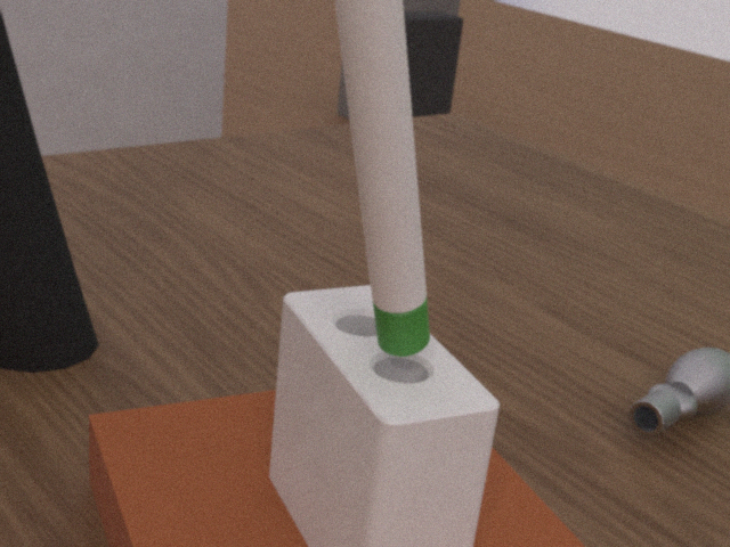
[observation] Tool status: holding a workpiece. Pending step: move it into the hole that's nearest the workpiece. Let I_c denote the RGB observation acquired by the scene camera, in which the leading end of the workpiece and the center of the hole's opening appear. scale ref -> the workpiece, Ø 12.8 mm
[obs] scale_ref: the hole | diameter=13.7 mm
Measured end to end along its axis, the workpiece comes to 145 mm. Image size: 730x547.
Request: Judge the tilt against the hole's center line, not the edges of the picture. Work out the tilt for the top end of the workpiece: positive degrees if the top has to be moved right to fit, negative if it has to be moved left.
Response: +10°
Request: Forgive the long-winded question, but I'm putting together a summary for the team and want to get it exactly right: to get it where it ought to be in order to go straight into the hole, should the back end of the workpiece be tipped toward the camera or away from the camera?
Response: Away
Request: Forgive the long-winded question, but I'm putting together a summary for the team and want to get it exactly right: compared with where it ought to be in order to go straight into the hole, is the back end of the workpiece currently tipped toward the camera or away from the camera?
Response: Toward
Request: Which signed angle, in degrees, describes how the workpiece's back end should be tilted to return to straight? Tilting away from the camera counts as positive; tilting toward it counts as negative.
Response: +15°
